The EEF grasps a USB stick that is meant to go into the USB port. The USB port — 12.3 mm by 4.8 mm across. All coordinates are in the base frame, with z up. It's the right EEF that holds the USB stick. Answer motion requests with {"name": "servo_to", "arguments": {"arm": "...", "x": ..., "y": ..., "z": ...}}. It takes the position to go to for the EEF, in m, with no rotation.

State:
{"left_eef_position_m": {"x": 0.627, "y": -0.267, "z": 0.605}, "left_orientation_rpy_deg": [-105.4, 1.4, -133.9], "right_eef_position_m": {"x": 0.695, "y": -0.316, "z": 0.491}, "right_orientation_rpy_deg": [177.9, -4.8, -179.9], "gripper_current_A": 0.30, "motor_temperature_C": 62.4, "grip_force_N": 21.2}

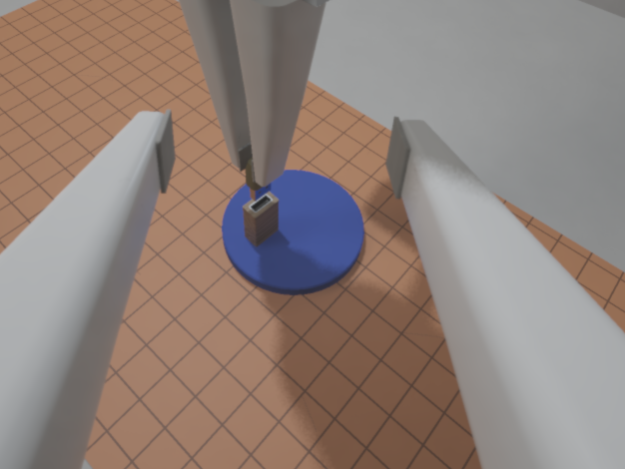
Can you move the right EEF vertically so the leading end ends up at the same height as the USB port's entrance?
{"name": "servo_to", "arguments": {"arm": "right", "x": 0.695, "y": -0.316, "z": 0.482}}

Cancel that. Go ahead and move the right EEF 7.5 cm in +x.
{"name": "servo_to", "arguments": {"arm": "right", "x": 0.770, "y": -0.316, "z": 0.491}}
